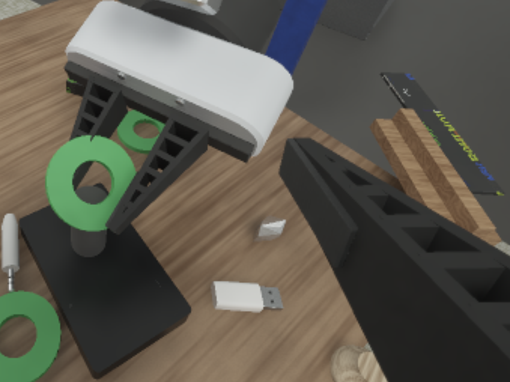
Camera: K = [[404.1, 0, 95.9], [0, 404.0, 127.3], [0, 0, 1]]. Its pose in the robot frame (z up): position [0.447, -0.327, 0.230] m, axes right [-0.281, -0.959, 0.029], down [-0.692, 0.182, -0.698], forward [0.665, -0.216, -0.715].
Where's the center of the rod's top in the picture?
(89, 201)

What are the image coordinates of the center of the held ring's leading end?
(91, 182)

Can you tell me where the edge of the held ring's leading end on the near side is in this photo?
(81, 229)

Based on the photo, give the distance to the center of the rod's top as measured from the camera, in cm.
22.3 cm

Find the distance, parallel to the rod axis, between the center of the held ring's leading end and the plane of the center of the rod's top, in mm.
16.1 mm

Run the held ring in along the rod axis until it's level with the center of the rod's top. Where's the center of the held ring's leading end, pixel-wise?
(90, 200)

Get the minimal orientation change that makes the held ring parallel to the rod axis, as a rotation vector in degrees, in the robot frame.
[-8, 34, 0]

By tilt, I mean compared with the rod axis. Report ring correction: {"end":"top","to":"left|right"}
{"end":"top","to":"left"}

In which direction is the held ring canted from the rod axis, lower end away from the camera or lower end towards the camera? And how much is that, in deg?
away, 30.9°

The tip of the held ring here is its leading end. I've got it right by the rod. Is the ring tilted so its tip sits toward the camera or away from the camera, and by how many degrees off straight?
Tip away from the camera, 30.9°
